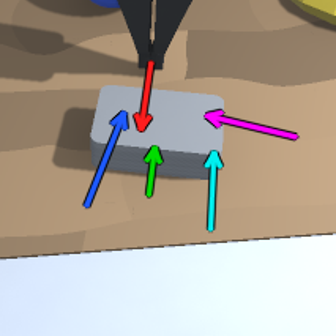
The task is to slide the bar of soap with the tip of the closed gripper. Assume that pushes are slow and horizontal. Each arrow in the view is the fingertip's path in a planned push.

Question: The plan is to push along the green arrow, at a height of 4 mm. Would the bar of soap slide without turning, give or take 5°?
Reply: Yes.
